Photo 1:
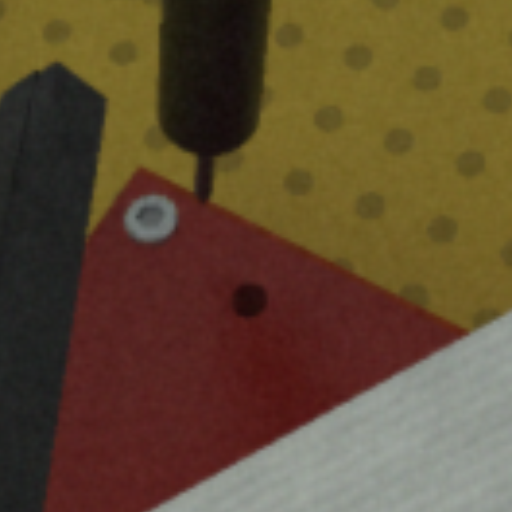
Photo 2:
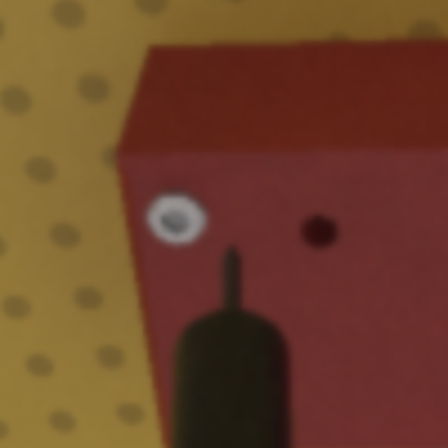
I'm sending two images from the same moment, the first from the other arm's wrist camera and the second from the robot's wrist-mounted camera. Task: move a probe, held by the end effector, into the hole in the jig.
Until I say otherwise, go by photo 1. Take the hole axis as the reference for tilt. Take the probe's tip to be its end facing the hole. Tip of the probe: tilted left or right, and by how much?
Left by 8°
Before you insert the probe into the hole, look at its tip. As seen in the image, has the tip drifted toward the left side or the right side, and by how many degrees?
The left side, 8 degrees
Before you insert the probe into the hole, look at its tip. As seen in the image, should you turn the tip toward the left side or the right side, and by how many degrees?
The right side, 8 degrees
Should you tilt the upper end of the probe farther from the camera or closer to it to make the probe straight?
farther
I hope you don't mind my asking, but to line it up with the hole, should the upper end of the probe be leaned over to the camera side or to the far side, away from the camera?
Far side
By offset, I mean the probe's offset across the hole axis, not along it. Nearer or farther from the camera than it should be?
farther
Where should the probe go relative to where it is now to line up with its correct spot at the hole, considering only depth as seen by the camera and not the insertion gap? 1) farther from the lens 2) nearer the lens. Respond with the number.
2
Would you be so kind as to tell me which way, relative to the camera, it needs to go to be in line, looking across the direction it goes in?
Toward the camera
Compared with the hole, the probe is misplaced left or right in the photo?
Left
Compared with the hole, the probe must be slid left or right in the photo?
Right
